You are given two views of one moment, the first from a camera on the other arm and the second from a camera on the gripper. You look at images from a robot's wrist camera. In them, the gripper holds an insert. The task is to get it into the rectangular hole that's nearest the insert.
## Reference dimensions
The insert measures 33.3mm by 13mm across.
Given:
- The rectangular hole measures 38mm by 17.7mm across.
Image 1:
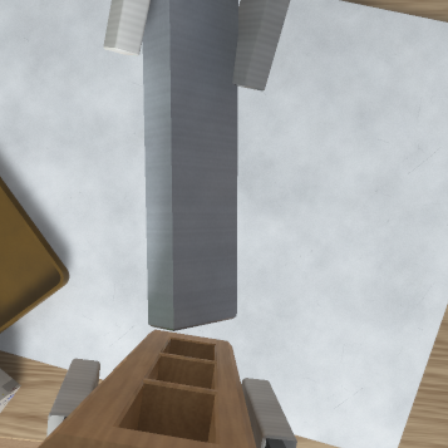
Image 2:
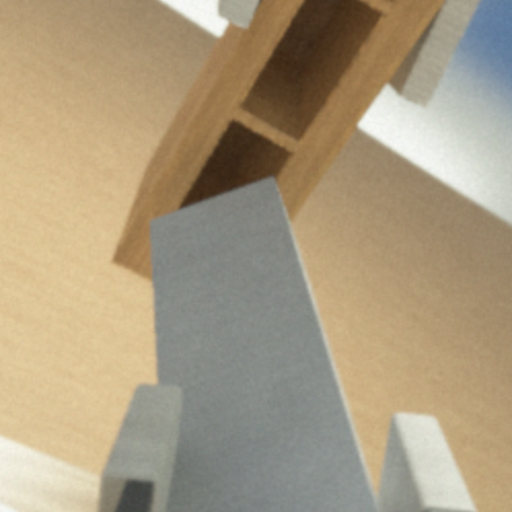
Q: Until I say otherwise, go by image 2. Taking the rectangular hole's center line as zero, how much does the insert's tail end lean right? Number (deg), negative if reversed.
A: 10
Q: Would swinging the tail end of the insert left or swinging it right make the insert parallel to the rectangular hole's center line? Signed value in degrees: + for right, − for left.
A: -10
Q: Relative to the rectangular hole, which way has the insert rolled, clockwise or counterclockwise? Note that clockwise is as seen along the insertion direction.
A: clockwise
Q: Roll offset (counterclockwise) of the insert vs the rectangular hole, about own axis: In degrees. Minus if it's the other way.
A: -41
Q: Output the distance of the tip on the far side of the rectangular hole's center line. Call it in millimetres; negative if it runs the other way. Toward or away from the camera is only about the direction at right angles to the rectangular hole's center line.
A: 2
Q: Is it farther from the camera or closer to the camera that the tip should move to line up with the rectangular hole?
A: closer
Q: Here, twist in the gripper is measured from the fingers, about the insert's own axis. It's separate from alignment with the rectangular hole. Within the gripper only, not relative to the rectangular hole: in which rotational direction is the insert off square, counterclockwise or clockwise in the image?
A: Counterclockwise
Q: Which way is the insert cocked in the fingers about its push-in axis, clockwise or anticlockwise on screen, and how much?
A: anticlockwise, 25°
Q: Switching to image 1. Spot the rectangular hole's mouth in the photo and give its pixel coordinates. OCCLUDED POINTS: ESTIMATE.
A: x=190, y=347
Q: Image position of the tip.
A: x=194, y=322
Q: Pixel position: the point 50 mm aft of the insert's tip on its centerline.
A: x=193, y=183
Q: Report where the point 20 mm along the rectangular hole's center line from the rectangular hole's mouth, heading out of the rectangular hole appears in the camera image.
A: x=199, y=293
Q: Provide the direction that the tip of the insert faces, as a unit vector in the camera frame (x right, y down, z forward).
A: [0.01, 0.99, 0.15]
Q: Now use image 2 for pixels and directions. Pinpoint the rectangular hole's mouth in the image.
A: x=226, y=193
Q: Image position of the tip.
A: x=219, y=217
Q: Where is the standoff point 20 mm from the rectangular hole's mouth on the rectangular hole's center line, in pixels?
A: x=219, y=230
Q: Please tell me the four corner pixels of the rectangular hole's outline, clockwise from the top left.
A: x=232, y=119, x=292, y=153, x=221, y=260, x=164, y=231
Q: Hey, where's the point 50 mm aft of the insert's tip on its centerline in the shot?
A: x=240, y=331
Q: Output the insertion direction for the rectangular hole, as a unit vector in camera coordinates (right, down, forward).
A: [0.02, -0.55, 0.83]
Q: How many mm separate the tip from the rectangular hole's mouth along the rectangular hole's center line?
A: 9 mm
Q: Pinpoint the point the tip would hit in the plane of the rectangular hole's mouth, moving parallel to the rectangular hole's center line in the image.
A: x=222, y=201
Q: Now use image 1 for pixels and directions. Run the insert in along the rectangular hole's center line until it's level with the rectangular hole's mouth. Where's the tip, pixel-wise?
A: x=190, y=346
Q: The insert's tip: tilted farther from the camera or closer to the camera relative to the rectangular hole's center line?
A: farther
